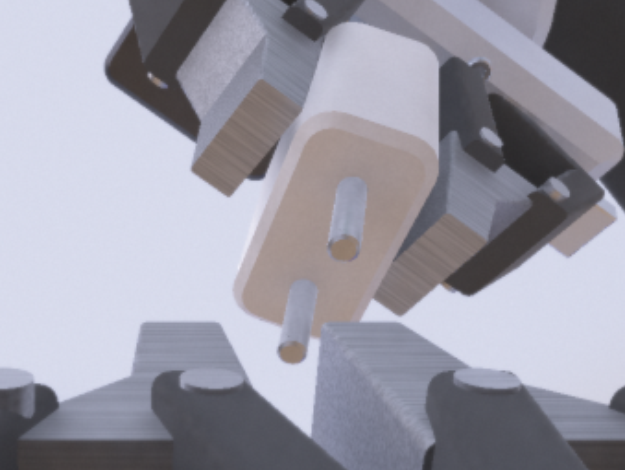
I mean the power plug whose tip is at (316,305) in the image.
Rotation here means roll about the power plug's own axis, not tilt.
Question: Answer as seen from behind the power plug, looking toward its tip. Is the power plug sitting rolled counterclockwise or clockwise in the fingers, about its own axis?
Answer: Clockwise
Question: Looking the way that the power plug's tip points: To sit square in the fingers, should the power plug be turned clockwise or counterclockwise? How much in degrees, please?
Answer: Counterclockwise, 17°
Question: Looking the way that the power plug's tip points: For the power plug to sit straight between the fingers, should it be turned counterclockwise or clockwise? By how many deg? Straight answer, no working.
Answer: Counterclockwise, 17°
